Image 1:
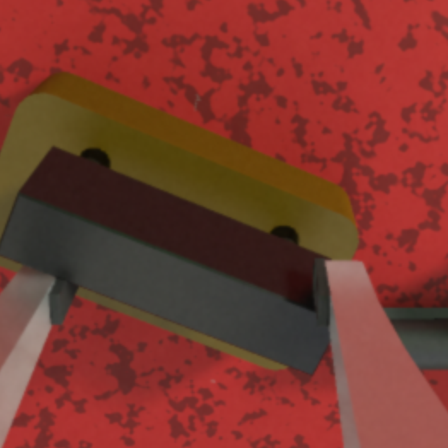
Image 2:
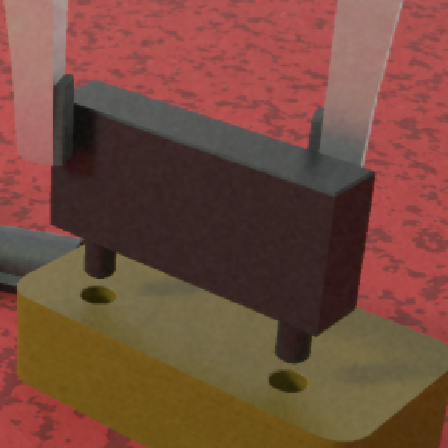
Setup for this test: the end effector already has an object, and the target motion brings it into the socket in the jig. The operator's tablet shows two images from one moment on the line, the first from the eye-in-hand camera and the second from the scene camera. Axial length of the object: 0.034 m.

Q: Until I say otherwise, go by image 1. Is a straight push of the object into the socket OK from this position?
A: Yes. It's lined up and straight, so push it straight in.

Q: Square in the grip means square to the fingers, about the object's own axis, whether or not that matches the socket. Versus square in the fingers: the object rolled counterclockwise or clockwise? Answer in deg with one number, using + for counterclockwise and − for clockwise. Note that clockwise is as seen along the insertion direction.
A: -23
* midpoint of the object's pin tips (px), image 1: (187,211)
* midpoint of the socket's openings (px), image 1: (189,202)
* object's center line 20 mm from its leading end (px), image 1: (178,252)
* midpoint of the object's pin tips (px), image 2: (190,312)
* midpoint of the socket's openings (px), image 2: (188,335)
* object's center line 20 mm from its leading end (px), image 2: (198,210)
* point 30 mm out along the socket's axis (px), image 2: (201,182)
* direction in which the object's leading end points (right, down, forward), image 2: [0.00, 0.86, 0.51]
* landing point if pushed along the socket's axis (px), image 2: (188,335)
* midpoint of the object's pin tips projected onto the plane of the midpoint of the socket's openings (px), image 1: (189,202)
